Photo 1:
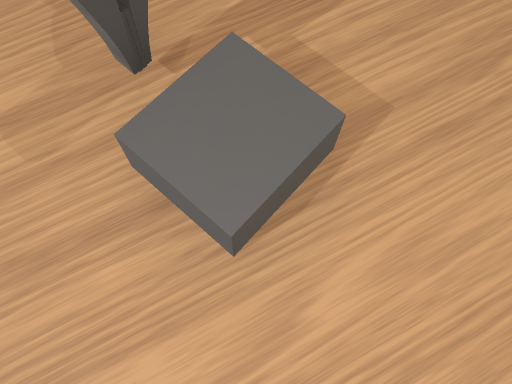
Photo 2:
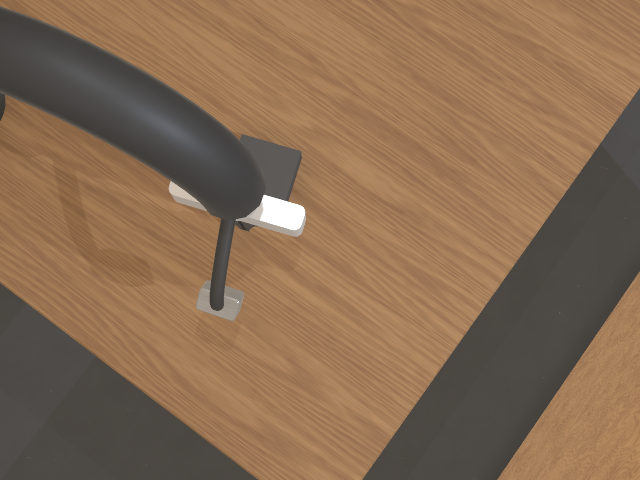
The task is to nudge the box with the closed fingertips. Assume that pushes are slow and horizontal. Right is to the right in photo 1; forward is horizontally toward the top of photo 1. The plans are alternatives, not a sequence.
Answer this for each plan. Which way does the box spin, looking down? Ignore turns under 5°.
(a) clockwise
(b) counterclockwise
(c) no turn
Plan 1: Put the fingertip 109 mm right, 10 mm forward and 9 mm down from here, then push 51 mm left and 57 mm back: a
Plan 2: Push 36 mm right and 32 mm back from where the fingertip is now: c
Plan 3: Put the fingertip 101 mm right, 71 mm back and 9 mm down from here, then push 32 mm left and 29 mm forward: b
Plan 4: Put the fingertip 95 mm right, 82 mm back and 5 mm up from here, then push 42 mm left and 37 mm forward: c
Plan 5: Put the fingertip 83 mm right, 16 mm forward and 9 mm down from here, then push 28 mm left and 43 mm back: c
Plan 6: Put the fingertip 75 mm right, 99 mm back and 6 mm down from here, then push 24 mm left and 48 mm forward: c
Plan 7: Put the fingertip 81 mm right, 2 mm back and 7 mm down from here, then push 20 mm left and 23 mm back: c
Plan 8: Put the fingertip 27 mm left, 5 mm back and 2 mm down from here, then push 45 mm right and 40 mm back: b
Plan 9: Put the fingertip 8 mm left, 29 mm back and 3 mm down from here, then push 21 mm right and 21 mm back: b
